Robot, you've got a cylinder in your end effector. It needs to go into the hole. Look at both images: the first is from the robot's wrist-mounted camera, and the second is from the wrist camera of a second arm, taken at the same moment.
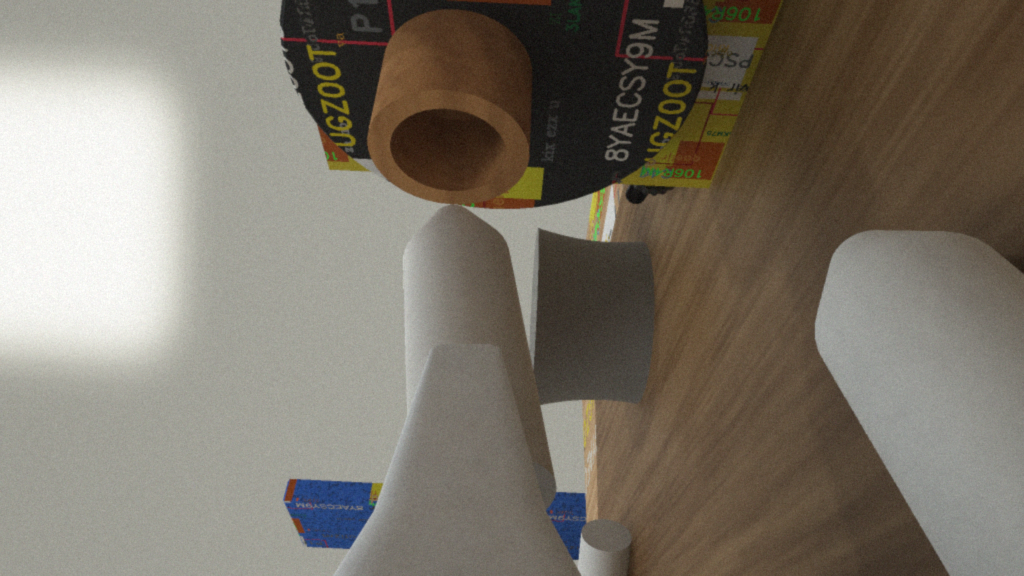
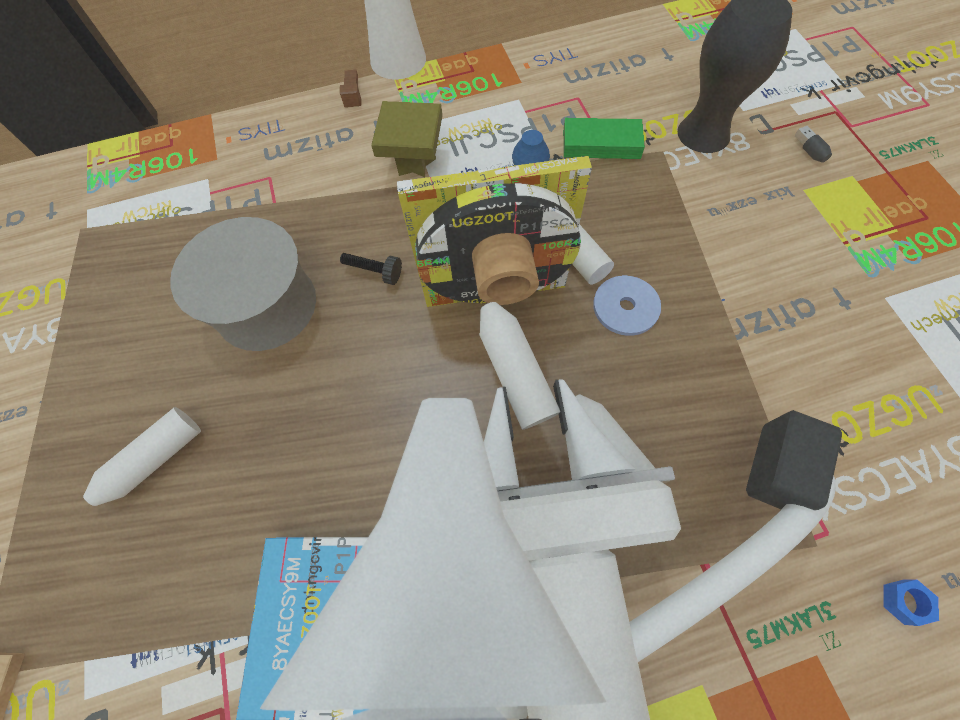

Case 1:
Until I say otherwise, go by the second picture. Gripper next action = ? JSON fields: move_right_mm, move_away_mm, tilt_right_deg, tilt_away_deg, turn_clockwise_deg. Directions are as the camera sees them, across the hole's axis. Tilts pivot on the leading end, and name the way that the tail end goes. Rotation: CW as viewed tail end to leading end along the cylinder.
{"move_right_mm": 12.0, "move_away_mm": 0.2, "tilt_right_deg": -14, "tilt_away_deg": -11, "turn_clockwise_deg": 0}
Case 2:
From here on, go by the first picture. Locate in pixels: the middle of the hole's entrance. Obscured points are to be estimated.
[448, 152]
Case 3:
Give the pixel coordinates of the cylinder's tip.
[452, 222]
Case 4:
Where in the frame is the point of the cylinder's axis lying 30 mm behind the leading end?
[463, 322]
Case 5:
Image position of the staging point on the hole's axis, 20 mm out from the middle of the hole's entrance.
[439, 231]
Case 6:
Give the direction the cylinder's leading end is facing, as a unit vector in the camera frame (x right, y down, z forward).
[-0.13, -0.67, 0.73]
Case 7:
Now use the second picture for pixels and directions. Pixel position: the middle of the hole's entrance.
[508, 288]
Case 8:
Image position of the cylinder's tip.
[488, 306]
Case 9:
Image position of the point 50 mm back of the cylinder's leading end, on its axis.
[528, 392]
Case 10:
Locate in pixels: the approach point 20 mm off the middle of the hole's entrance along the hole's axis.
[514, 321]
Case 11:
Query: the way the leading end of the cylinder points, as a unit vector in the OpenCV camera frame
[-0.40, -0.89, 0.23]
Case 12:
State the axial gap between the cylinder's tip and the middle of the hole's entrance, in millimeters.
8 mm
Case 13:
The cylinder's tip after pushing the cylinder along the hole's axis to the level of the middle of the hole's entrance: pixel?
[486, 292]
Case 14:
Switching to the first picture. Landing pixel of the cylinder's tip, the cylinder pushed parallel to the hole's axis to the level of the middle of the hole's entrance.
[455, 191]
